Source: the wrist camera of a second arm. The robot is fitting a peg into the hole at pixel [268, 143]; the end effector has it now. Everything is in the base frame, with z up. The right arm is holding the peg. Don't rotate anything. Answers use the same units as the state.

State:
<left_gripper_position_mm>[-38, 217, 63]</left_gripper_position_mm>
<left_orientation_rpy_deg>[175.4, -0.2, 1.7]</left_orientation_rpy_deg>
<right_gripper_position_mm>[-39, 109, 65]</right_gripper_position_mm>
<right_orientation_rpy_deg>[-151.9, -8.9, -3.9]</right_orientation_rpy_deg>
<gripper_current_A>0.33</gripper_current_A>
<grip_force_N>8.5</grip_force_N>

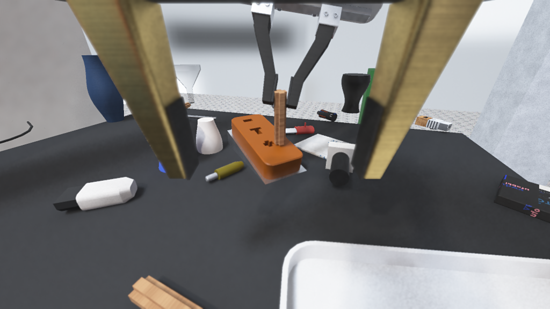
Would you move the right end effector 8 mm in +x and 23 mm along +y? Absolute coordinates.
[-31, 132, 65]
